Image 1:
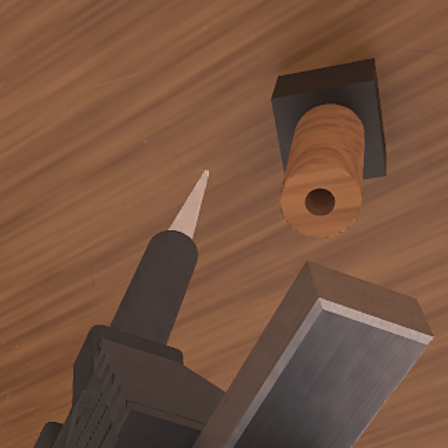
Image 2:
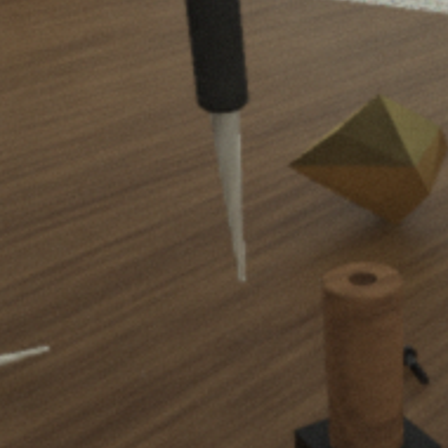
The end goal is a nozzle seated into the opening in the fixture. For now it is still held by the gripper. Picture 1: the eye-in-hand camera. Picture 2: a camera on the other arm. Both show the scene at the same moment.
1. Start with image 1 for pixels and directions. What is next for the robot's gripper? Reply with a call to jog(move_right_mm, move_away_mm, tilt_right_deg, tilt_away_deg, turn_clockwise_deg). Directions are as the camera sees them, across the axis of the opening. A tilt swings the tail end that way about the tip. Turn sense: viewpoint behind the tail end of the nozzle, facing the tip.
jog(24.6, 1.0, 0, -2, 0)
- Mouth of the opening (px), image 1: (319, 202)
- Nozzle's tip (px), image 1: (206, 172)
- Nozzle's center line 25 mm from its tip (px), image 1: (184, 224)
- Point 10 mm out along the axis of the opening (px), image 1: (317, 221)
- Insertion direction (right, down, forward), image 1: [0.24, -0.51, 0.82]
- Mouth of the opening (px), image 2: (362, 278)
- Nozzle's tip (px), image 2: (241, 280)
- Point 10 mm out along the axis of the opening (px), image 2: (361, 233)
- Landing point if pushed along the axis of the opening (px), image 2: (242, 286)
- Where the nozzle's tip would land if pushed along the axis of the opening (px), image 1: (207, 170)
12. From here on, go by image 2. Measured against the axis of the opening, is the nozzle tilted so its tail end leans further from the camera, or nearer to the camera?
Nearer
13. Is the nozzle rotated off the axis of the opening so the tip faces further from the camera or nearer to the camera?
Further
